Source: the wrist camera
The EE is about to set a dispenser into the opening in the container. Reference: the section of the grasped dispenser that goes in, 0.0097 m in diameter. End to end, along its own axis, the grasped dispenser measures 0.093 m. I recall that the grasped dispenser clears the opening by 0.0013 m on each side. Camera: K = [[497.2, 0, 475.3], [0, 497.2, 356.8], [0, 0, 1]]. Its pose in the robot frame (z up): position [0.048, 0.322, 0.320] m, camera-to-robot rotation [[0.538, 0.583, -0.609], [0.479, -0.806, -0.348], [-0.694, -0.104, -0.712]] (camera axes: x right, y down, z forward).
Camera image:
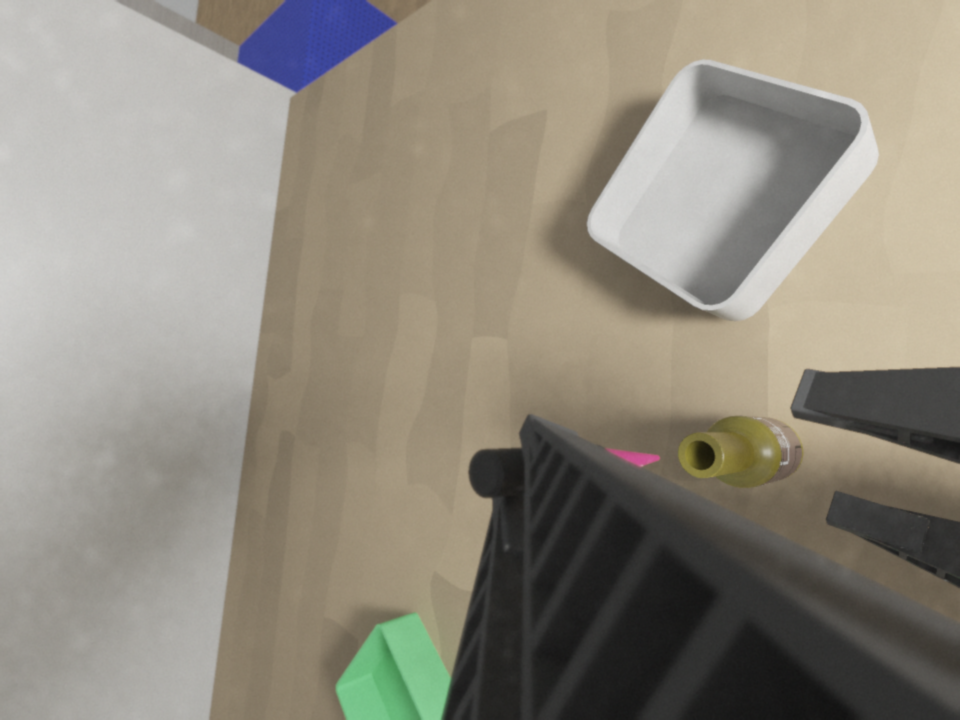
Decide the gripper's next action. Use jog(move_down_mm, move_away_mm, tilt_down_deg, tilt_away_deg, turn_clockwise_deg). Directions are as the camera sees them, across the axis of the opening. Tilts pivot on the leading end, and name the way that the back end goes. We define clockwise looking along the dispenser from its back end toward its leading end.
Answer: jog(0.6, -0.5, 0, 0, 0)
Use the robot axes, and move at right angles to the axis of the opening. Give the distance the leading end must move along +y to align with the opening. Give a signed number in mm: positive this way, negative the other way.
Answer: 0.0
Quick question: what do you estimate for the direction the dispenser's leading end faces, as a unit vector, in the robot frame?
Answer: [0.00, 0.00, -1.00]
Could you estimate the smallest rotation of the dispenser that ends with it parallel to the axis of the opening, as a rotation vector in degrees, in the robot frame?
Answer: [0, 0, 0]
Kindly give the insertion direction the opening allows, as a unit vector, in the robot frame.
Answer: [0.00, 0.00, -1.00]
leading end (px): (656, 457)
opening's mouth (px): (699, 455)
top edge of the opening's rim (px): (697, 440)
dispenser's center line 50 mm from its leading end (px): (582, 464)
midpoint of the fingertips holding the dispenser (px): (533, 462)
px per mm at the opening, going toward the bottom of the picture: 2.5
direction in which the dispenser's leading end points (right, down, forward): [0.69, 0.10, 0.71]
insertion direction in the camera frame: [0.69, 0.10, 0.71]
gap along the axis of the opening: 40.4 mm
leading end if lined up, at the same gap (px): (658, 459)
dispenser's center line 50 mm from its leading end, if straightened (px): (582, 464)
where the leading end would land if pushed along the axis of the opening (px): (698, 454)
